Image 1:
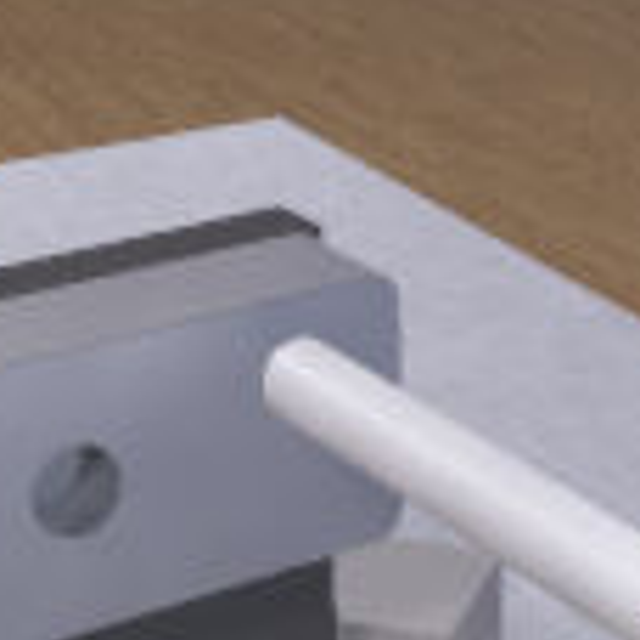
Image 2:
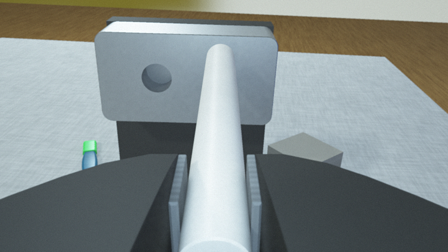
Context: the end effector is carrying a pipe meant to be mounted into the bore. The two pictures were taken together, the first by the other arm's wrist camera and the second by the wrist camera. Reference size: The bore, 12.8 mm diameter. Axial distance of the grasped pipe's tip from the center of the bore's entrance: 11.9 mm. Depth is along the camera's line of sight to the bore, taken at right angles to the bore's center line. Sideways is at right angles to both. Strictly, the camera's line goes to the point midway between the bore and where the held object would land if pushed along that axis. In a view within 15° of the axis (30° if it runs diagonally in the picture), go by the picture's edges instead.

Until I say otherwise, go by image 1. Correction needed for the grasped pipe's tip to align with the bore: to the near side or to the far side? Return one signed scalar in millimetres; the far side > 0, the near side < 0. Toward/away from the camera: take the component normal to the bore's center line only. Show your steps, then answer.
Image 1: tip at (299, 378), bore at (77, 491)
Image 2: tip at (220, 57), bore at (156, 78)
Let g be the gap along the axis, d the offset away from image 1's camera, and s the offset downward in image 1
s ≈ -28.2 mm
In image 1 it looks 12.8 mm out along the axis: 0.56 g + 0.82 d + 0.07 s = 12.8
In image 2 it looks 18.2 mm across the axis (right is positive): 0.95 d - 0.31 s = 18.2
Solving: g = 11.8 mm, d = 10.0 mm
=> -10.0

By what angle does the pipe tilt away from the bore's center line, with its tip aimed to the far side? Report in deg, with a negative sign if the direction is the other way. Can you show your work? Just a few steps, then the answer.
If it were straight, the pipe would be seen about 37° from end-on
It's seen about 37° from end-on
Its back end leans 37 - 37 = 0°
=> 0
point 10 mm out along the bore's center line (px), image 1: (112, 520)
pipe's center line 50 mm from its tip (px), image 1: (530, 523)
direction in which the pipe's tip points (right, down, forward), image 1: [-0.57, -0.42, 0.71]
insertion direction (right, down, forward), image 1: [-0.57, -0.42, 0.71]
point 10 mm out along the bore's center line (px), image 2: (152, 86)
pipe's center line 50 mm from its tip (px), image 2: (219, 109)
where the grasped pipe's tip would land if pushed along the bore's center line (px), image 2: (220, 49)
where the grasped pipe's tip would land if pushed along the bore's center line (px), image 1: (252, 349)
